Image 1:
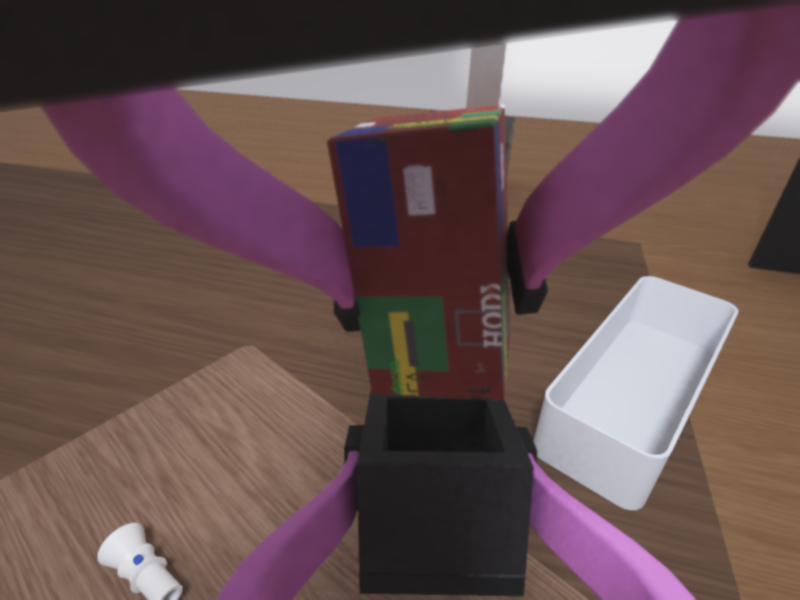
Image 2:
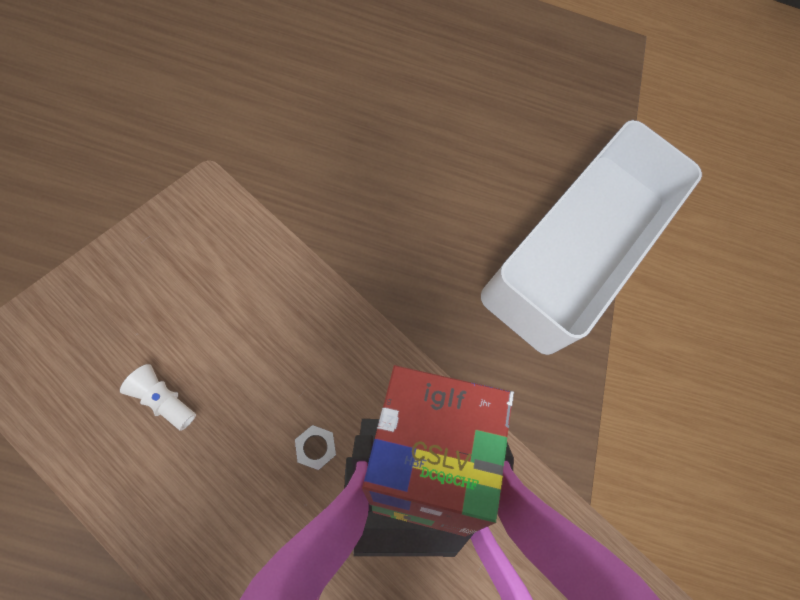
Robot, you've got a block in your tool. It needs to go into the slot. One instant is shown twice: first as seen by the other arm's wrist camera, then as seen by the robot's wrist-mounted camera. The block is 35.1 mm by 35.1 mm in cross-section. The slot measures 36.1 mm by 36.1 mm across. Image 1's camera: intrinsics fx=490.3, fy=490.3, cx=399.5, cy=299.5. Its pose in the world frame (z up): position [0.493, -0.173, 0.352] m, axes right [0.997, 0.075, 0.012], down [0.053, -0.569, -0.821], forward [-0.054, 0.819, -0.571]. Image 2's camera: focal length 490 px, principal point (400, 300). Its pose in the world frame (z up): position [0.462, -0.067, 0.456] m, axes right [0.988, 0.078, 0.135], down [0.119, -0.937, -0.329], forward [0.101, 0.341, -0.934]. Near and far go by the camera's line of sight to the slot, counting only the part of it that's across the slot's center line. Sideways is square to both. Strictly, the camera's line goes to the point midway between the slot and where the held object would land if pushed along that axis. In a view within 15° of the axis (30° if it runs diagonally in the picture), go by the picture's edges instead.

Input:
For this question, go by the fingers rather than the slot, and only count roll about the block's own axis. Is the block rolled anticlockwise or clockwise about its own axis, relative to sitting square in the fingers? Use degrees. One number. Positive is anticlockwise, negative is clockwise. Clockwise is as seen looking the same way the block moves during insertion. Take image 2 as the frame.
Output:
-14
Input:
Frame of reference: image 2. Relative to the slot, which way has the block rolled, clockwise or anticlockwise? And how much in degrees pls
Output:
clockwise, 14°
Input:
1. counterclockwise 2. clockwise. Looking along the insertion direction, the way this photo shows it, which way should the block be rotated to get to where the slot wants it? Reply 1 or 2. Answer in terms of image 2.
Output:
1
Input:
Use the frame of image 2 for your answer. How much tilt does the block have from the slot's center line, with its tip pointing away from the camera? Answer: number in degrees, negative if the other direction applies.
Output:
+14
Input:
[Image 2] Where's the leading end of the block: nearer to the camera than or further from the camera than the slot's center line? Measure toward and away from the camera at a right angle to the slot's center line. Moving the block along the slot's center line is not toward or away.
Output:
nearer
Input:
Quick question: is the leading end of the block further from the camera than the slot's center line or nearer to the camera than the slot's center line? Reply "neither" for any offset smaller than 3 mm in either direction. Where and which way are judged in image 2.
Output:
nearer
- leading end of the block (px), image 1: (446, 361)
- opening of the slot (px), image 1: (439, 422)
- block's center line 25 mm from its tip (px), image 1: (439, 283)
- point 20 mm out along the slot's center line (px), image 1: (441, 365)
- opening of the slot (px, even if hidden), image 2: (415, 470)
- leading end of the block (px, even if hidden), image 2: (428, 476)
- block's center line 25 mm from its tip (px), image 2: (432, 465)
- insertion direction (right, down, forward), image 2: [-0.12, 0.65, 0.75]
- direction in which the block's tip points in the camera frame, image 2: [0.00, 0.48, 0.88]
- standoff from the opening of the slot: 26.1 mm
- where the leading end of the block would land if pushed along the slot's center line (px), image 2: (418, 499)
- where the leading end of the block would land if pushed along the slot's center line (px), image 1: (444, 442)
